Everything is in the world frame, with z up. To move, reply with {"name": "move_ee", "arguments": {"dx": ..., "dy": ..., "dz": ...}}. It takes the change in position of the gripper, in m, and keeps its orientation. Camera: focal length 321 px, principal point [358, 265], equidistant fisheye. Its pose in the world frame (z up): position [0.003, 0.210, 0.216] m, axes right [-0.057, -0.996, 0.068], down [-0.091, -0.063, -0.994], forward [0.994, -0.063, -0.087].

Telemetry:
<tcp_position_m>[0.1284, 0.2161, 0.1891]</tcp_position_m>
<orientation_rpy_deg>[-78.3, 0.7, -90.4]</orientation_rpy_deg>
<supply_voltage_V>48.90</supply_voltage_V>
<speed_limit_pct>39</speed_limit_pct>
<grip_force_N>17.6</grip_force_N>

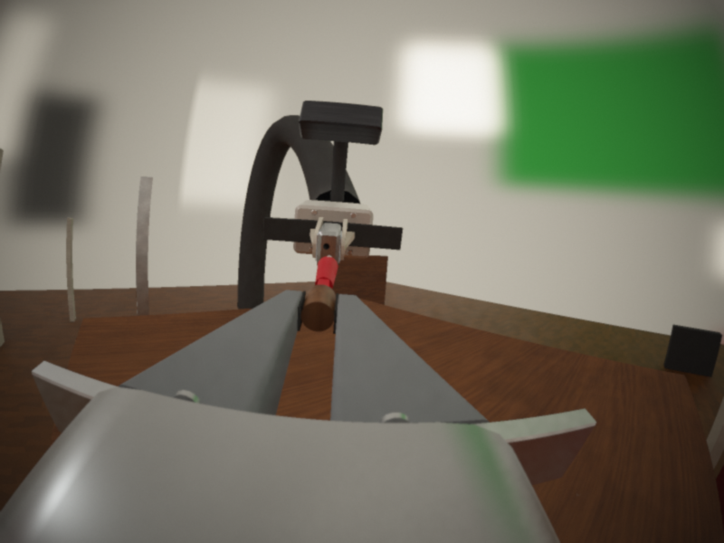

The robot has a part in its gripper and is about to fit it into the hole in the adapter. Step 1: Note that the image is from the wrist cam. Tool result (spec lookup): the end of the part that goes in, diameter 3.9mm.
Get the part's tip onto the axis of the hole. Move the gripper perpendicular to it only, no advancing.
{"name": "move_ee", "arguments": {"dx": 0.0000, "dy": 0.0036, "dz": 0.0001}}
